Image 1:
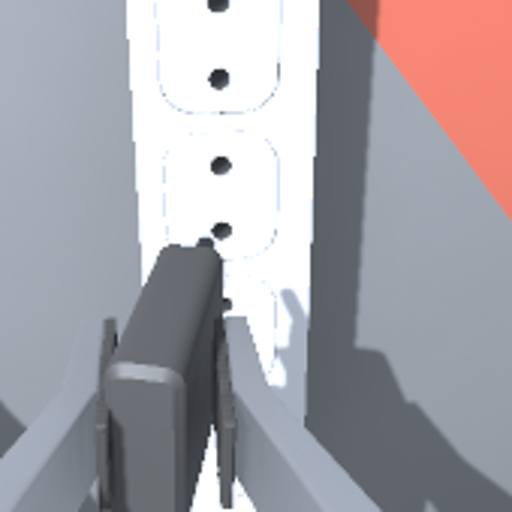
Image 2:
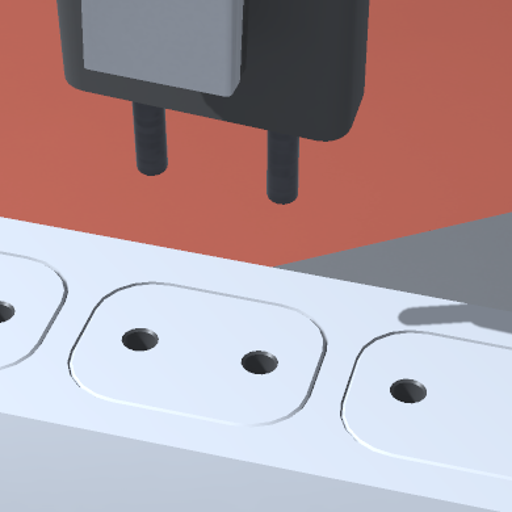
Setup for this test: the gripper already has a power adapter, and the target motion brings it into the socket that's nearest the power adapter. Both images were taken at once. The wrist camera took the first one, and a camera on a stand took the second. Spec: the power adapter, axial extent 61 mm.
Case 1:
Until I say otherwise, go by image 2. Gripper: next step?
Swing the power adapter's tail end 2° right and 13° away from the camera, pivoting on its tip. Move the power adapter 2 mm left and 6 mm away from the camera. Then guide it straight in.
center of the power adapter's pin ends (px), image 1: (206, 279)
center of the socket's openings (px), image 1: (221, 199)
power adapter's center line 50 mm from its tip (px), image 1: (158, 422)
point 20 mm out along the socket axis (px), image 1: (226, 233)
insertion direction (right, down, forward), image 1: [-0.02, -0.43, 0.90]
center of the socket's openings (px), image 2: (199, 350)
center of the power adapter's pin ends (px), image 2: (217, 181)
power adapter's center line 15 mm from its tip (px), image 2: (215, 104)
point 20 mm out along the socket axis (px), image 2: (202, 246)
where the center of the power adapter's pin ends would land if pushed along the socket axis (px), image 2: (210, 378)
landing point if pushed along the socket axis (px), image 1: (199, 211)
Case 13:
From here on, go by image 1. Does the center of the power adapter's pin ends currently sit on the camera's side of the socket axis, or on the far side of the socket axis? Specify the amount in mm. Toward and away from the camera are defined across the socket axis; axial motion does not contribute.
far side, 3 mm
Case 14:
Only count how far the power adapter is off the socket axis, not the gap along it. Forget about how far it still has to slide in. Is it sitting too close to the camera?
No
